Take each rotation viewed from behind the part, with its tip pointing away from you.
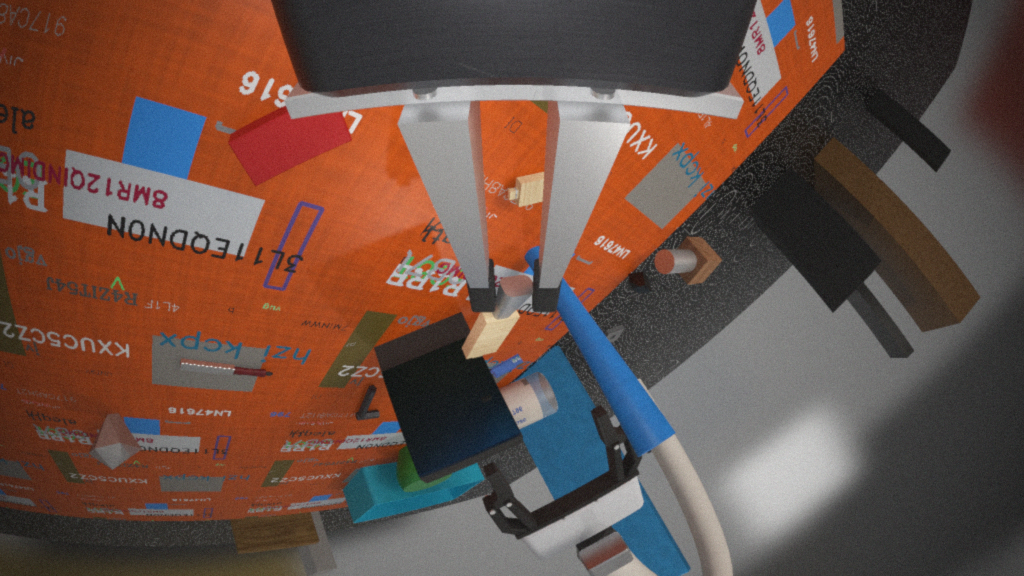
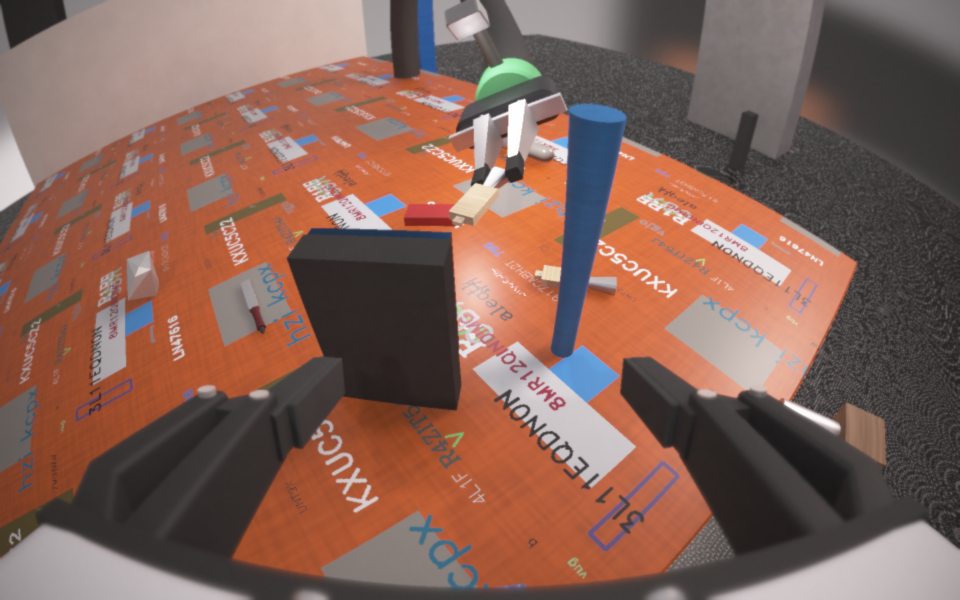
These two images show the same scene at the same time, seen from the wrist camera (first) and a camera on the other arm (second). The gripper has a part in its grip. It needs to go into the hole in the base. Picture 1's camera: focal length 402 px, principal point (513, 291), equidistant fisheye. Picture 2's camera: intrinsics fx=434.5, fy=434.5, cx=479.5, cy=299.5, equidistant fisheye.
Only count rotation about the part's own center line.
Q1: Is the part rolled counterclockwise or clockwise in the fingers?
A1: counterclockwise

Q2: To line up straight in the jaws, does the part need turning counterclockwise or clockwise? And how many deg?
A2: 25.3 degrees clockwise
